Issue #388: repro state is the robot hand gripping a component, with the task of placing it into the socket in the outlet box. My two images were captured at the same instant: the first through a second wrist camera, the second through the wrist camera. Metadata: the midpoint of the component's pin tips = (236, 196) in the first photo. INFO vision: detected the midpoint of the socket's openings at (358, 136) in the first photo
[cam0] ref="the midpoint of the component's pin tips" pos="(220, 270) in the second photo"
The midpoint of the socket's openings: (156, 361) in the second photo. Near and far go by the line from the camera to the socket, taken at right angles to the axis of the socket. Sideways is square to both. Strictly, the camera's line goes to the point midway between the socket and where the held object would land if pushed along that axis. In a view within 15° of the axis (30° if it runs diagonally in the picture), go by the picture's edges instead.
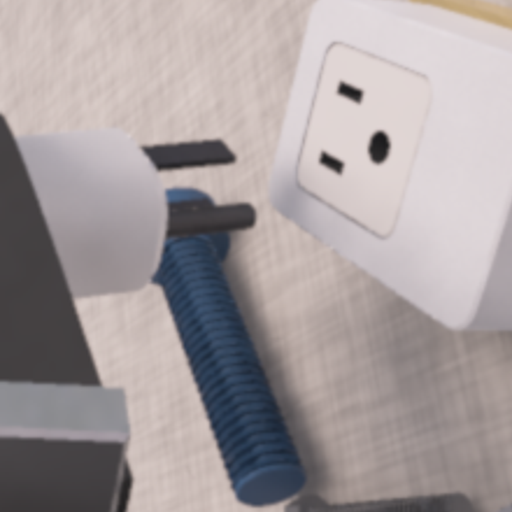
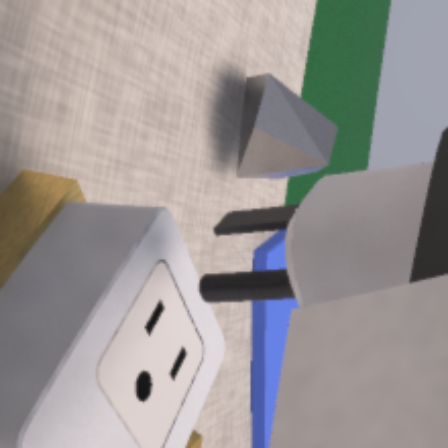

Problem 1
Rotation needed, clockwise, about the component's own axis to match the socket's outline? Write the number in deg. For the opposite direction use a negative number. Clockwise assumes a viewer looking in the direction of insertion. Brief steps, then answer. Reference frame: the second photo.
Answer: Across its tip, its midline runs from (206, 233) to (233, 305)
Matched to the socket, that would run from (202, 239) to (237, 300)
So it's rolled about 13° clockwise
So: -13
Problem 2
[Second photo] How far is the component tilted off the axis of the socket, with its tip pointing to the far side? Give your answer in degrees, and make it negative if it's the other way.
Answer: 6
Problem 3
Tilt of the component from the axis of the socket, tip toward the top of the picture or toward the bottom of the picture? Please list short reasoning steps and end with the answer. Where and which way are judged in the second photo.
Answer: Tip at (220, 270)
30 mm back along its center line: (386, 257)
If it were straight, that would be at (393, 279)
The difference has a component of 20.1 px toward the top of the picture
At about 6.35 px/mm, that's 20.1 / 6.35 = 3.2 mm
Its rear end leans asin(3.2 / 30) = 6° that way, so its tip points toward the bottom of the picture
So: down
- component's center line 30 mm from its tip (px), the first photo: (76, 214)
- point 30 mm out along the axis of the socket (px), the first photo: (200, 125)
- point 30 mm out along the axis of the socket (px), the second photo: (312, 379)
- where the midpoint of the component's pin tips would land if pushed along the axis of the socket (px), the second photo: (148, 264)
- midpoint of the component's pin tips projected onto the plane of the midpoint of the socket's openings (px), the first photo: (305, 200)
